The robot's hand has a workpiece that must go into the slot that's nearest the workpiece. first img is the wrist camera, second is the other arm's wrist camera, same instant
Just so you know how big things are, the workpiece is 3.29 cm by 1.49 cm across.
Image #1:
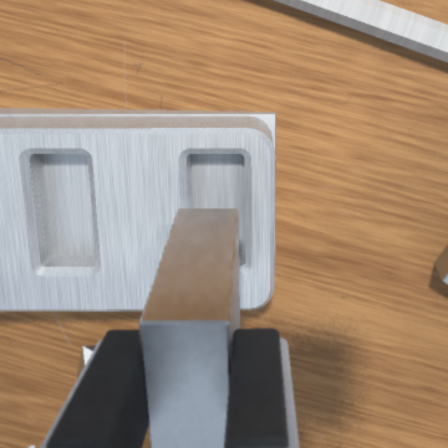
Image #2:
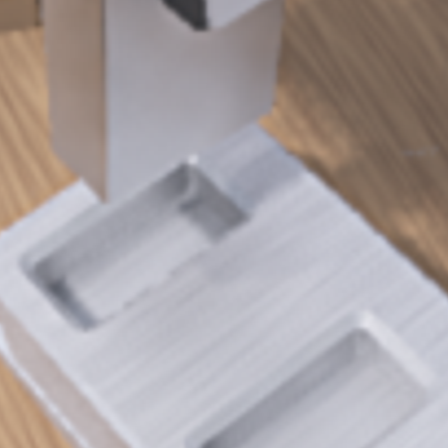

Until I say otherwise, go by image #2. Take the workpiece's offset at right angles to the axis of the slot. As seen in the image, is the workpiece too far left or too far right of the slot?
Too far right
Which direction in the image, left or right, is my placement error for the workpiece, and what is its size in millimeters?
Right, 6.3 mm
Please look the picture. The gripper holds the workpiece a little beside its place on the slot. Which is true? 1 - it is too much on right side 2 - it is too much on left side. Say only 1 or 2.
1
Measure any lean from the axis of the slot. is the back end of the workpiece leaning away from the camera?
yes
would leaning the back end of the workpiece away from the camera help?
no
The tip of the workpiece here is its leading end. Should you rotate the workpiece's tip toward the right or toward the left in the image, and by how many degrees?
Toward the right, 6°
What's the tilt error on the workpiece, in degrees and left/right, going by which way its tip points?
6° left
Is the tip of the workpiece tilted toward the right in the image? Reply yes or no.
no
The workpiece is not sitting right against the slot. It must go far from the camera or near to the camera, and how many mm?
Near to the camera, by 3.6 mm.
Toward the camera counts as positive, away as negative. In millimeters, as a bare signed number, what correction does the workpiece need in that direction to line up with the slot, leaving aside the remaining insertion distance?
3.6
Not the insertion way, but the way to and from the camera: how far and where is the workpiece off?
3.6 mm too far from the camera
